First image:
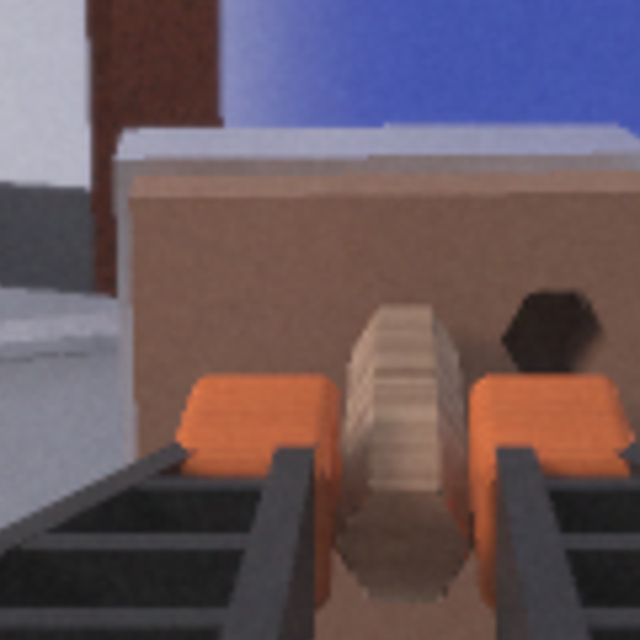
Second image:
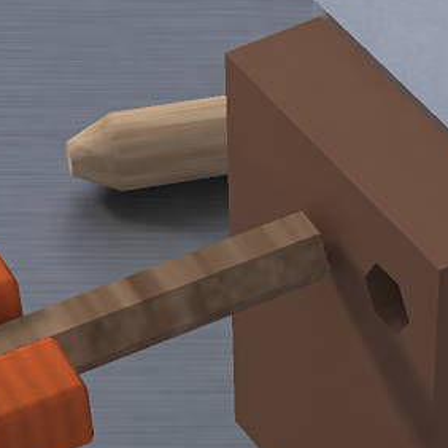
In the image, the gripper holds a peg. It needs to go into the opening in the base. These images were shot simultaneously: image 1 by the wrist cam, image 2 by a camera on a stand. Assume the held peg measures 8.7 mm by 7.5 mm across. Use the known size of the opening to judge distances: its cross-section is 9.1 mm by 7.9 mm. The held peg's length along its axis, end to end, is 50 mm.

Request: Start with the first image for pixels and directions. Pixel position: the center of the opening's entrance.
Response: [555, 338]
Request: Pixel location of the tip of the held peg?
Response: [405, 351]
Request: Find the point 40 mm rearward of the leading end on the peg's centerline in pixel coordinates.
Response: [405, 498]
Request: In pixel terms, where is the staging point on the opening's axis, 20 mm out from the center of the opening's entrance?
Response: [595, 390]
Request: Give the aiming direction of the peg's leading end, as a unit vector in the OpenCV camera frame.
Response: [0.00, -0.25, 0.97]
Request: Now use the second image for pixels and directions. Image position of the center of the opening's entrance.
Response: [386, 299]
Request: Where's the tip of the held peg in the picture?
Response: [313, 244]
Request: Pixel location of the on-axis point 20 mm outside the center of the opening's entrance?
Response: [236, 366]
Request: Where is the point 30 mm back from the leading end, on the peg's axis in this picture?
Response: [77, 335]
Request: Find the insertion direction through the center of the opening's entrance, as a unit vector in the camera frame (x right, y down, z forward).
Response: [0.81, -0.38, 0.45]
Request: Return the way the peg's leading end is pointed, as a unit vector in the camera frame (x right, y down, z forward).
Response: [0.86, -0.36, 0.37]
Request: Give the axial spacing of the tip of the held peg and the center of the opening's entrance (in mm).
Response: 1.8 mm
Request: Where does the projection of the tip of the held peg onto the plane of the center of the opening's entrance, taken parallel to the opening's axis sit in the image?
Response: [326, 239]
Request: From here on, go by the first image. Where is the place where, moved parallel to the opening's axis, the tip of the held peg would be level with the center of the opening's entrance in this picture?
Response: [403, 347]
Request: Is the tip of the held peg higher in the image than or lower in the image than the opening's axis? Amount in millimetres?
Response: lower, 0.5 mm
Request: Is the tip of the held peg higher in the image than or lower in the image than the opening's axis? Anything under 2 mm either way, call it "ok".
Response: ok
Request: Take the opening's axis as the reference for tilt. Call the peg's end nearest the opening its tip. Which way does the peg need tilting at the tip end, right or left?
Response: Left
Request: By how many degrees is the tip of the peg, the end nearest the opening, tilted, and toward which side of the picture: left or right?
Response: 5° to the right
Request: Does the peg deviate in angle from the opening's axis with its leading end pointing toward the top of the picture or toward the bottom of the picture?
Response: up
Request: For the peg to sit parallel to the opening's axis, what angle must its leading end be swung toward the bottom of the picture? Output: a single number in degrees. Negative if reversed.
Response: 2
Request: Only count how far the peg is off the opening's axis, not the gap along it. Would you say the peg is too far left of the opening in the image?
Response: Yes
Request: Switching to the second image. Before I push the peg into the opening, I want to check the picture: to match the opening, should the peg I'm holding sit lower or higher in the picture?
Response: lower
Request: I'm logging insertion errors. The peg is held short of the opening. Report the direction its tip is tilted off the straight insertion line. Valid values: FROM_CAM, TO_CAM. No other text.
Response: TO_CAM
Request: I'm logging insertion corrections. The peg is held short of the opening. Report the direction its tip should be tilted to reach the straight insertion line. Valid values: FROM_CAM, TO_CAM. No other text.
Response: FROM_CAM
